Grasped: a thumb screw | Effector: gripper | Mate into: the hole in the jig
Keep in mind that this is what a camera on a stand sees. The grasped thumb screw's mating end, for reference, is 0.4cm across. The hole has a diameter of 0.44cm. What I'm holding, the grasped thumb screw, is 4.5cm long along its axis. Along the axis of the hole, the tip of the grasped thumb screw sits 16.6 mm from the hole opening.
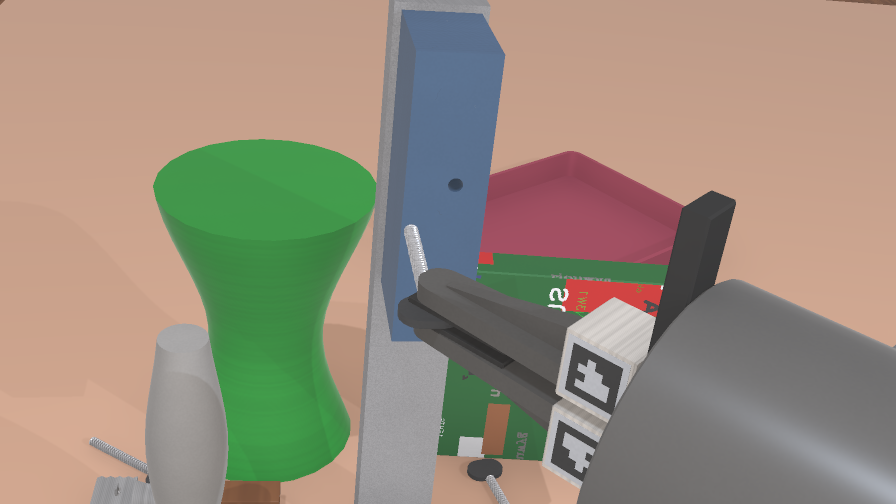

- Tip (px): (410, 230)
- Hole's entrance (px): (455, 185)
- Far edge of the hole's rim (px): (457, 191)
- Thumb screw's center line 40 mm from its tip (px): (430, 313)
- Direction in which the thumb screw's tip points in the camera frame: [-0.15, -0.51, 0.85]
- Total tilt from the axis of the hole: 0 degrees
